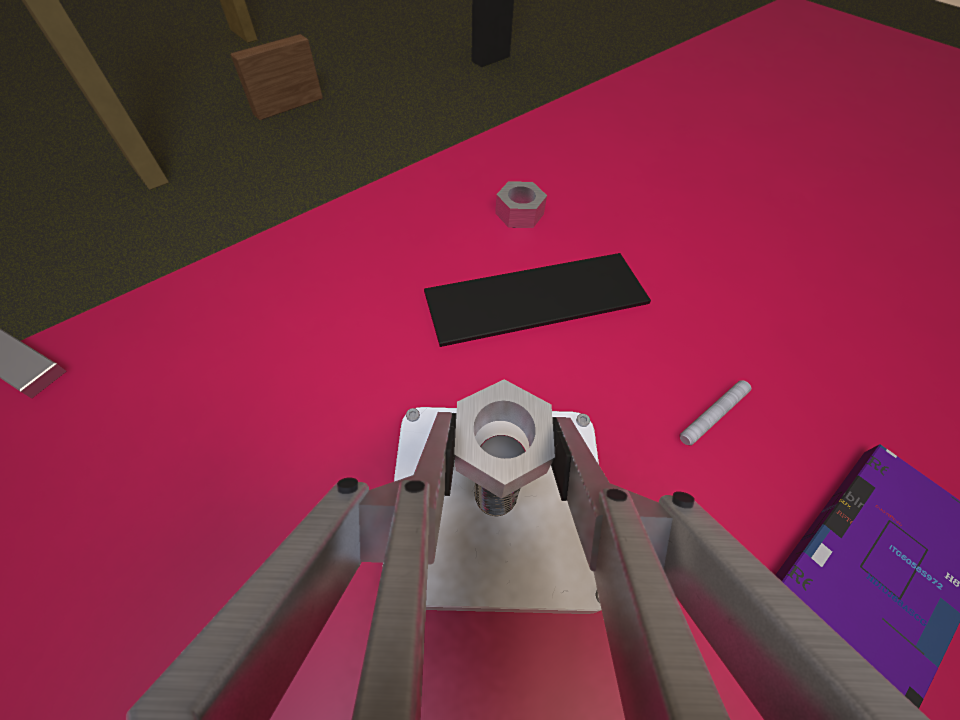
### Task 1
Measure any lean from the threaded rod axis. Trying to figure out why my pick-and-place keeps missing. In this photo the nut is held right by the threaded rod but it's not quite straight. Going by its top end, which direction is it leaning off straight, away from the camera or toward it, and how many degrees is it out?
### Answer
Toward the camera, 3.3°
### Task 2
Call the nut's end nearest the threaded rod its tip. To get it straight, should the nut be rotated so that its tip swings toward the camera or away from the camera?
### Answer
Toward the camera
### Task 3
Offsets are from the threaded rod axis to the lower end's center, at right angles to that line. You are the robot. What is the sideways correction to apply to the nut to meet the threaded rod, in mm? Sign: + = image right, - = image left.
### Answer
+1.1 mm
